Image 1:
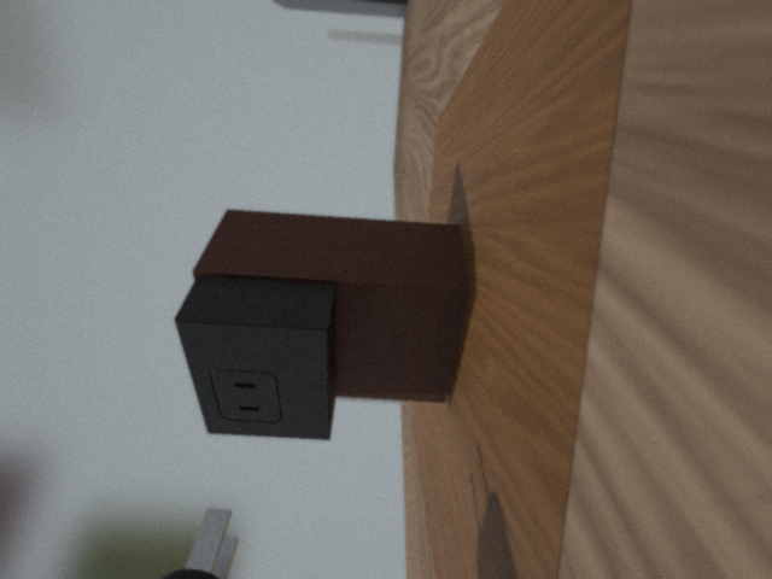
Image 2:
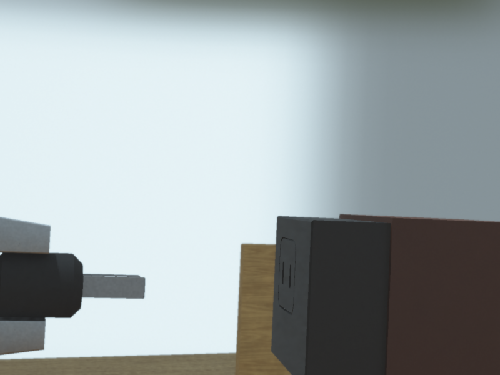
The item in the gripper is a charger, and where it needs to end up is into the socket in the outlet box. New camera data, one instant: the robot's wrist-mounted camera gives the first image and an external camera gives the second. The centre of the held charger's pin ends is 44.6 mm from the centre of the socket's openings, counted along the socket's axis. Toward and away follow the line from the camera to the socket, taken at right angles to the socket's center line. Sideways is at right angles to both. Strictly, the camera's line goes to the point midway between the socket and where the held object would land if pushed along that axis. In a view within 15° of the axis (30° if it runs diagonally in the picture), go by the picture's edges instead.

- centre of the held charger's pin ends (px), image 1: (223,523)
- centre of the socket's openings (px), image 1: (247,397)
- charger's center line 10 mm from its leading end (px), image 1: (211,560)
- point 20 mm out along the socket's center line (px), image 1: (231,448)
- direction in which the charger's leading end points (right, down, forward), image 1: [0.01, -0.54, 0.84]
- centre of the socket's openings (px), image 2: (286,274)
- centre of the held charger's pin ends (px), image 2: (142,286)
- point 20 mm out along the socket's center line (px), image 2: (222,272)
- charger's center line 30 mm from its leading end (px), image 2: (40,284)
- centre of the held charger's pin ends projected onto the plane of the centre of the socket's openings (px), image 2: (287,291)
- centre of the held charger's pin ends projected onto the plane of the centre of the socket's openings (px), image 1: (260,393)
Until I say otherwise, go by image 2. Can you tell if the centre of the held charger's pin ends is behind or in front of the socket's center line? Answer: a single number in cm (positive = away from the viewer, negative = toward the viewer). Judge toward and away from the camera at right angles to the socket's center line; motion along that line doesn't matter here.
-0.22
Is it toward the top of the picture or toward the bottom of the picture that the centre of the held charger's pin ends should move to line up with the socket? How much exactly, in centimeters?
up, 0.50 cm
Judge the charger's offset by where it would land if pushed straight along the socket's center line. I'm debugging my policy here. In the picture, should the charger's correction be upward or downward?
Upward
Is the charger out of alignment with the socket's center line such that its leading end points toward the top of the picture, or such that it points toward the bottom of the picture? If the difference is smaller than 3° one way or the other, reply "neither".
neither
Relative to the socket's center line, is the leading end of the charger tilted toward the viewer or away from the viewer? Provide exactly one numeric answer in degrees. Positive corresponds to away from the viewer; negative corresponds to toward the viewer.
6.9
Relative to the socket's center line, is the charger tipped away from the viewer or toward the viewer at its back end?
toward
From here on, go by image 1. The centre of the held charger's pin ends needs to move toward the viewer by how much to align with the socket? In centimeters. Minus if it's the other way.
-0.39
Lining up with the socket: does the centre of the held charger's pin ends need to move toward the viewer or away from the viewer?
away
